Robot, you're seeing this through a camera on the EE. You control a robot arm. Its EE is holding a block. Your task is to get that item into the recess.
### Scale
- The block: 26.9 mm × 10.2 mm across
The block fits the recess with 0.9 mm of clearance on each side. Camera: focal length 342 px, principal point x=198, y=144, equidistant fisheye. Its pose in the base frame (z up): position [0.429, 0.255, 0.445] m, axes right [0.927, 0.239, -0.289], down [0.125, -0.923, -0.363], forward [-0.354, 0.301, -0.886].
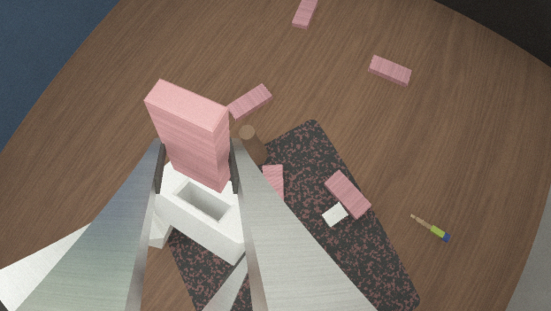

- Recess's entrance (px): x=203, y=198
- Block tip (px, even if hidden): x=202, y=173
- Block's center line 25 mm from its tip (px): x=196, y=152
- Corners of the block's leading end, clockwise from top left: x=185, y=155, x=228, y=177, x=220, y=192, x=176, y=169
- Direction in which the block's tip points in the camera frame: [0.10, 0.43, 0.90]
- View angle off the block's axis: 22°
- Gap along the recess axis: 22 mm
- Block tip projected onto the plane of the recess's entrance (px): x=202, y=198
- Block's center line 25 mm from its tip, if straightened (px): x=201, y=138
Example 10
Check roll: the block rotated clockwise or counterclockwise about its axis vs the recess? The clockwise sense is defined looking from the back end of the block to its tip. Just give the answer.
Counterclockwise
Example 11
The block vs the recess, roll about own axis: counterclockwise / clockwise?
Counterclockwise
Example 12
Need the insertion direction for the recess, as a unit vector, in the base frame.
[-0.15, -0.41, -0.90]
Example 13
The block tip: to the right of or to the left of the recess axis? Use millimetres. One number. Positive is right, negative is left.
0
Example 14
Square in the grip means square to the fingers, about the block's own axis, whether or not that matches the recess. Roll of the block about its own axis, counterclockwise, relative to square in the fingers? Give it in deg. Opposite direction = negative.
-30
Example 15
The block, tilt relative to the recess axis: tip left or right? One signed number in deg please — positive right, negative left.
5
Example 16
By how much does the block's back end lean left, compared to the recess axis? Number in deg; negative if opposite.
5
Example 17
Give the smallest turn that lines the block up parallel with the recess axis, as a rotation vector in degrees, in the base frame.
[-17, 0, 3]
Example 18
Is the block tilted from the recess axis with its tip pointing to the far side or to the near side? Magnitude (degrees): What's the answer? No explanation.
17° to the far side
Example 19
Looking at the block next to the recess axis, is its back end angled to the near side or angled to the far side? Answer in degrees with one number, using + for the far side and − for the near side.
-17
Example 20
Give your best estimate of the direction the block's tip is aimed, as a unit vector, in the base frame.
[-0.17, -0.11, -0.98]
